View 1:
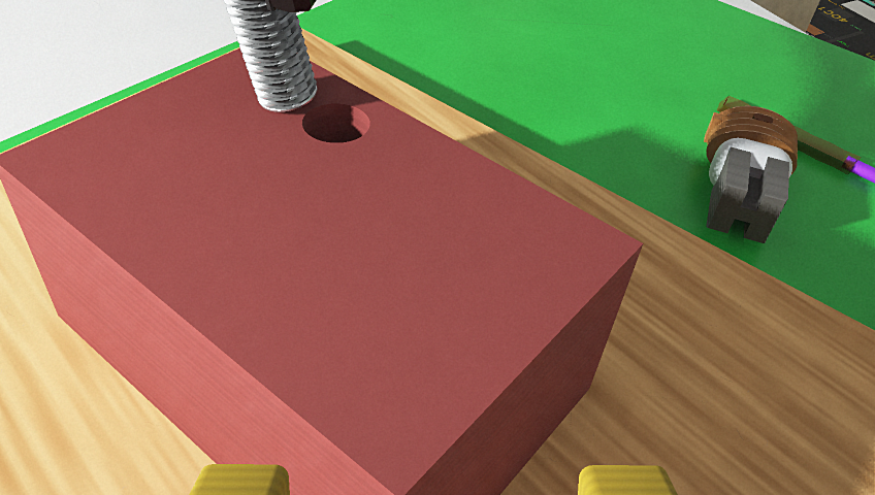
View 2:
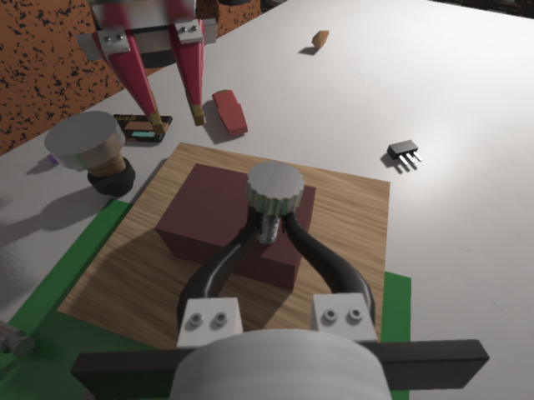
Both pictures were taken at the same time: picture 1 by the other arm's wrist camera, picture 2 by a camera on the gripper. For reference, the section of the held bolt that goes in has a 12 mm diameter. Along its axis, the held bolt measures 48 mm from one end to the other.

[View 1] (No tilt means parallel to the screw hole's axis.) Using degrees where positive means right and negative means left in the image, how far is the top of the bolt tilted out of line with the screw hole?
-11°
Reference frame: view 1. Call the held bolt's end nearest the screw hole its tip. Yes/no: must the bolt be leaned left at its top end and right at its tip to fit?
no
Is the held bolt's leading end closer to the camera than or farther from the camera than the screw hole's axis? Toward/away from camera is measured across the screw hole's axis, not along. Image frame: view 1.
farther
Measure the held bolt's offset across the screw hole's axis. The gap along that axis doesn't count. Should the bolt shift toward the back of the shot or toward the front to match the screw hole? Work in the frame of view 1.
Toward the front
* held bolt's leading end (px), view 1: [288, 94]
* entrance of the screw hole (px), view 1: [336, 122]
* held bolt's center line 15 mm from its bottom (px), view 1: [267, 26]
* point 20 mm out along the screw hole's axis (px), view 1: [334, 26]
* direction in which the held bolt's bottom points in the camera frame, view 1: [0.11, 0.67, 0.73]
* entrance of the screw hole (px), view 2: [247, 234]
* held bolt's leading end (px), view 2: [266, 236]
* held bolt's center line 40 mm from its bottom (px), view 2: [274, 189]
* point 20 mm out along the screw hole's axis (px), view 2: [244, 217]
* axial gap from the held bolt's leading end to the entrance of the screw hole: 1.2 mm
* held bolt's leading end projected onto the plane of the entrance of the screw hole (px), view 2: [266, 237]
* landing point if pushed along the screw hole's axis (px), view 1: [288, 100]
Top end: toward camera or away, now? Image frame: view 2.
away
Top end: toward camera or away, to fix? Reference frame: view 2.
toward
